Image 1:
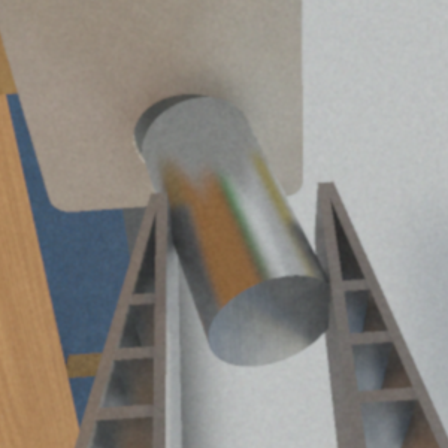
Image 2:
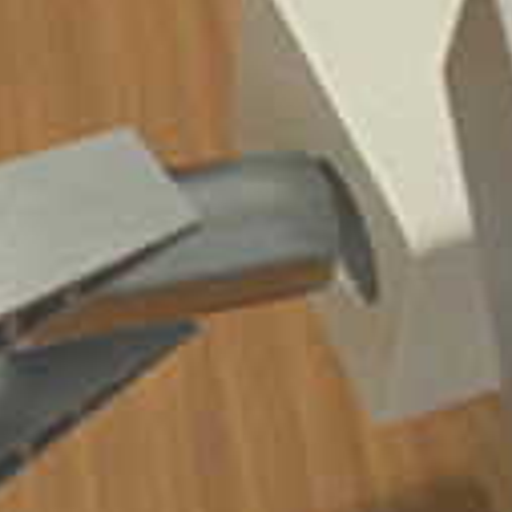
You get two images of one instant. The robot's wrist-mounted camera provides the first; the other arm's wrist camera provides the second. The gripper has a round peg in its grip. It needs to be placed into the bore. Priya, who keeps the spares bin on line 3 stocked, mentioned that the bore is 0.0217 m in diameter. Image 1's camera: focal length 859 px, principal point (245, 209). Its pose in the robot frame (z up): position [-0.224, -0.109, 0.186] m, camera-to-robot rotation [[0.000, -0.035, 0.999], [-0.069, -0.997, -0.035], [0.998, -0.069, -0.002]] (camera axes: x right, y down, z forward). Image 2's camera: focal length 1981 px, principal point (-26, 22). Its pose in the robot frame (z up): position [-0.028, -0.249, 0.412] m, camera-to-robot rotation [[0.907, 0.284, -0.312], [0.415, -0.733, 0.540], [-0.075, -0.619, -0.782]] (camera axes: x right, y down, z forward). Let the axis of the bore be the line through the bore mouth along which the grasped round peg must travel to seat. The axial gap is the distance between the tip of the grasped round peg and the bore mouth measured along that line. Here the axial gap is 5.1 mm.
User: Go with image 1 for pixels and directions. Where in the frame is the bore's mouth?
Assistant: (190, 139)
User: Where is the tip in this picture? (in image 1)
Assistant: (196, 143)
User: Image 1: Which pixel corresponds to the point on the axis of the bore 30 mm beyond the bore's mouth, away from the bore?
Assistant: (190, 256)
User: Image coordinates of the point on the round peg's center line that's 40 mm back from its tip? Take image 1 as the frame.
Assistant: (265, 303)
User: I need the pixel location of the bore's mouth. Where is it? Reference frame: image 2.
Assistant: (344, 233)
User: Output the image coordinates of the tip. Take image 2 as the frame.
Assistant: (300, 220)
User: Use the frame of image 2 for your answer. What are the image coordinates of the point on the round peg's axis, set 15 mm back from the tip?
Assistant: (203, 237)
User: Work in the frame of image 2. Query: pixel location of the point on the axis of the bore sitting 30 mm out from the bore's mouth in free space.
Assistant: (141, 301)
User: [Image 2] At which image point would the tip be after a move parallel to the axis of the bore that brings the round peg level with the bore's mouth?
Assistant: (334, 208)
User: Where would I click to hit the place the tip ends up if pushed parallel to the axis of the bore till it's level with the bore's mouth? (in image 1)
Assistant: (196, 125)
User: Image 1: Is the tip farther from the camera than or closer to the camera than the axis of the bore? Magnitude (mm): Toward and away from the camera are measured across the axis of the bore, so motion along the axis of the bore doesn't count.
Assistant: Closer, 3.4 mm
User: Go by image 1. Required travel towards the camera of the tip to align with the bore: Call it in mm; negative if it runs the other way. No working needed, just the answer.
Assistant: -3.4
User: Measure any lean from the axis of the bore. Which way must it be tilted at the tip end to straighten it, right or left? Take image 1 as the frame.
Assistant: right
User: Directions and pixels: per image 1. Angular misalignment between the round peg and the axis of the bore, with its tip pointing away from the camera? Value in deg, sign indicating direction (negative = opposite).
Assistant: 1
